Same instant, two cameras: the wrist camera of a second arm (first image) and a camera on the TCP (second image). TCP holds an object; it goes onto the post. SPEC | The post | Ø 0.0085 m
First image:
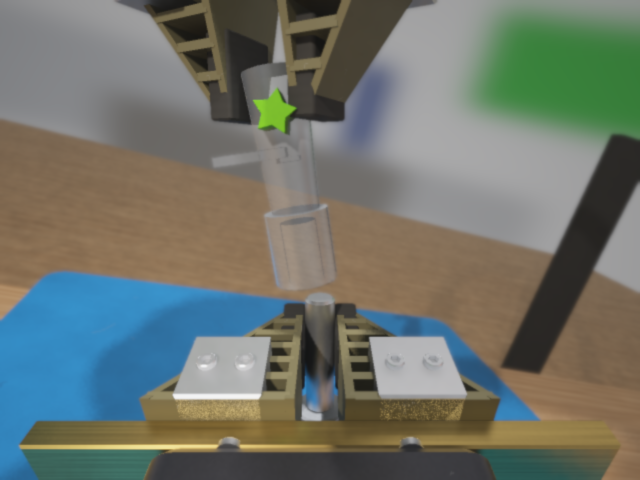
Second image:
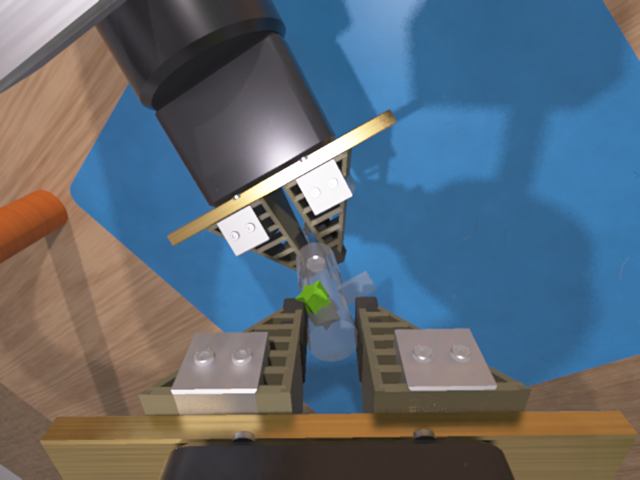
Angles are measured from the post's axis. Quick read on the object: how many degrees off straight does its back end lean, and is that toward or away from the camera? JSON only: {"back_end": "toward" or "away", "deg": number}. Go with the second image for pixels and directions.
{"back_end": "toward", "deg": 5}
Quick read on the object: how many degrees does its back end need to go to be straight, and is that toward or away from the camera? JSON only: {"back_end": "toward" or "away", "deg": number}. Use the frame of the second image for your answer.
{"back_end": "away", "deg": 5}
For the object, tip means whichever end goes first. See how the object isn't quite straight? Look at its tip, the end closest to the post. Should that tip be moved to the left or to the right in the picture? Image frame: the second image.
Right
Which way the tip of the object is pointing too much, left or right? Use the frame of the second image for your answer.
It points too much to the left.
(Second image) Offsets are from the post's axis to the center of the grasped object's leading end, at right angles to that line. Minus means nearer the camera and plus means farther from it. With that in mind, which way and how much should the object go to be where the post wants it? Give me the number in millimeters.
+7.1 mm
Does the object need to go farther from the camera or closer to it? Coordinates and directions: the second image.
Farther from the camera, by 7.1 mm.
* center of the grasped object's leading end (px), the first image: [307, 279]
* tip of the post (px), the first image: [319, 297]
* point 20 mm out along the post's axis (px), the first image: [319, 227]
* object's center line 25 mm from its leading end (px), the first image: [291, 184]
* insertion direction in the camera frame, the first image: [0.00, 0.97, 0.23]
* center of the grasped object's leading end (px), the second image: [315, 260]
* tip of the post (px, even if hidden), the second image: [316, 265]
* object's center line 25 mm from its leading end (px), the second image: [322, 292]
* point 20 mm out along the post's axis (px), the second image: [315, 292]
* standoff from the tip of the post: 7.4 mm
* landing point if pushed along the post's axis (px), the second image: [315, 251]
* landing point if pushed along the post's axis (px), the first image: [307, 306]
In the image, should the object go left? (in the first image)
No
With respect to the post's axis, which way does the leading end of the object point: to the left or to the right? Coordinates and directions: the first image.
right
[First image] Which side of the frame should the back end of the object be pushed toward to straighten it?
Right
